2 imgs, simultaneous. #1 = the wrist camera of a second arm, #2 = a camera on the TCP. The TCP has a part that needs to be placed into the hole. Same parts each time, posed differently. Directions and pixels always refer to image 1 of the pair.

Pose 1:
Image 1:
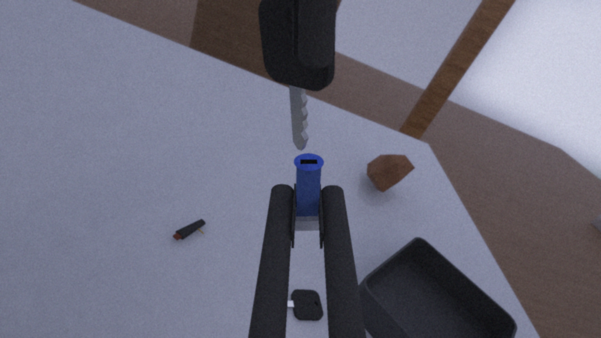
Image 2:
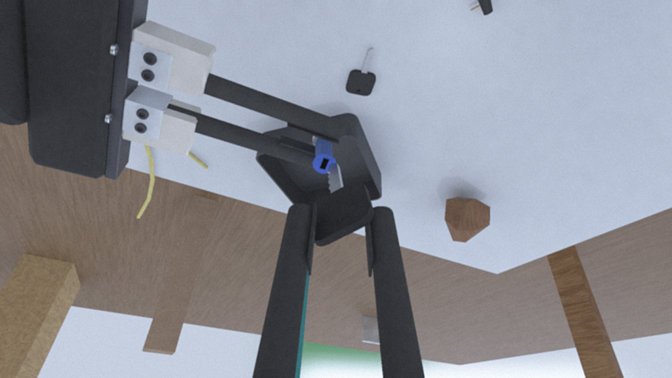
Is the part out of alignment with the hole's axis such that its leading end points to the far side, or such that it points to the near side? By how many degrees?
0°
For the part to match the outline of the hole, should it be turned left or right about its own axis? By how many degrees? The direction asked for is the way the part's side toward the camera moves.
Right, 39°
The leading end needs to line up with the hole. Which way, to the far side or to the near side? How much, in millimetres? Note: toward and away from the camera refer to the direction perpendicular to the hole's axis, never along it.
Near side, 3.1 mm
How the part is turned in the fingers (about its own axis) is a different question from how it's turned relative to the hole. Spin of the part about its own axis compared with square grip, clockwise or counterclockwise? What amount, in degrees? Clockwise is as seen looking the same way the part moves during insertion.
Counterclockwise, 32°
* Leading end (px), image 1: [301, 148]

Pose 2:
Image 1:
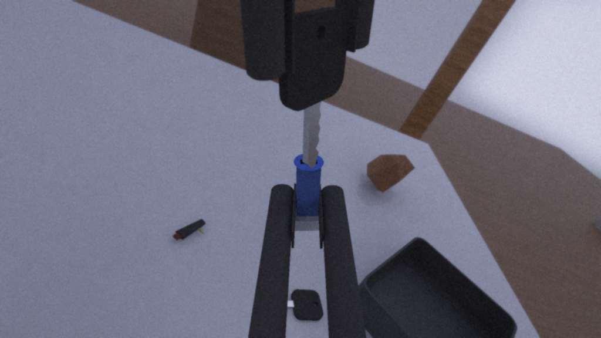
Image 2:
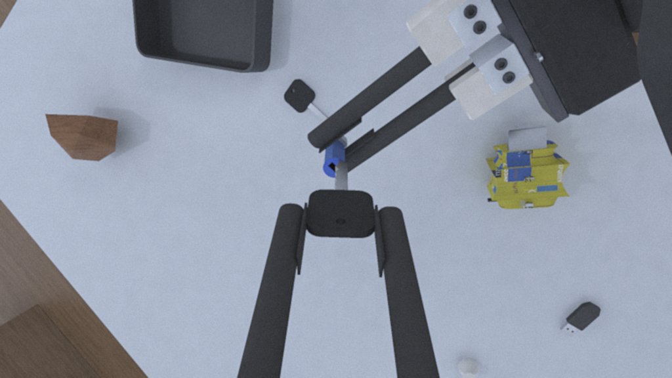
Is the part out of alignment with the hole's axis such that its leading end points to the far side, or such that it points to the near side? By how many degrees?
0°
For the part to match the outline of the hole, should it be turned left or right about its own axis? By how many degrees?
Left, 45°
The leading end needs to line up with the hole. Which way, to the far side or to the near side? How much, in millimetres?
Far side, 5.1 mm
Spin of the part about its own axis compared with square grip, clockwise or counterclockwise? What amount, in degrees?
0°
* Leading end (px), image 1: [310, 165]

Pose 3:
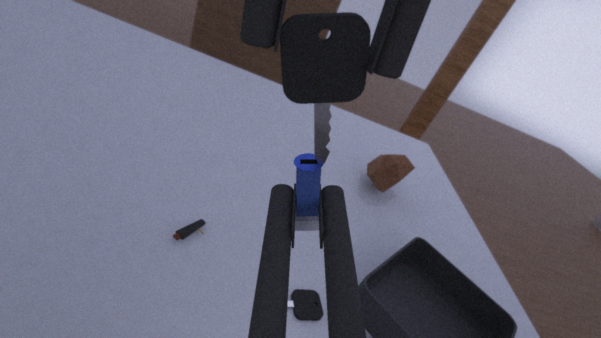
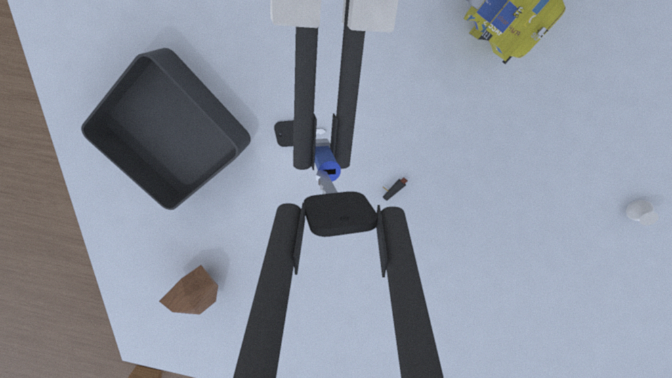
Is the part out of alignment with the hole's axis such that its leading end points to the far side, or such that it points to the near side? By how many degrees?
Far side, 2°
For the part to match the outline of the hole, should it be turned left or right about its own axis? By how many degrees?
0°
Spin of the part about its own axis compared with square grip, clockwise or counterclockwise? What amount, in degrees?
Counterclockwise, 1°
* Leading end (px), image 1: [322, 161]

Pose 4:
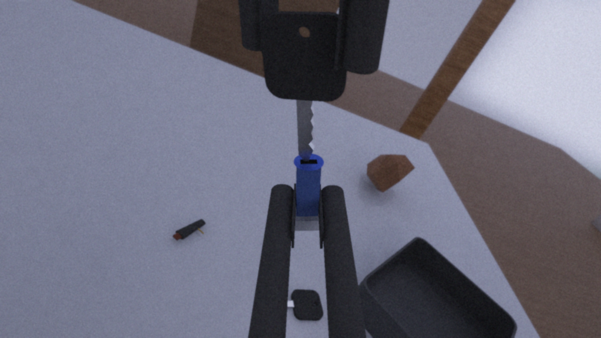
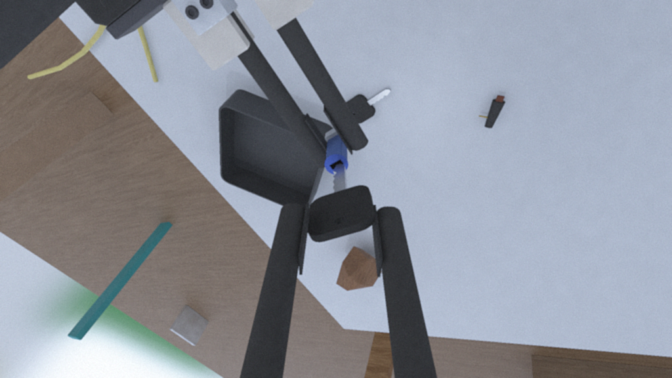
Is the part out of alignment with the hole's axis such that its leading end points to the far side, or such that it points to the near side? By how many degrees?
Far side, 2°
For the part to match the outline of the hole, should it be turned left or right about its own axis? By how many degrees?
Right, 13°
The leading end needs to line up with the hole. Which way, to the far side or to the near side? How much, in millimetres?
Near side, 1.5 mm
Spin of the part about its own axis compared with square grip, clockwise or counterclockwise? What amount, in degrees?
Counterclockwise, 21°
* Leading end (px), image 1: [306, 159]
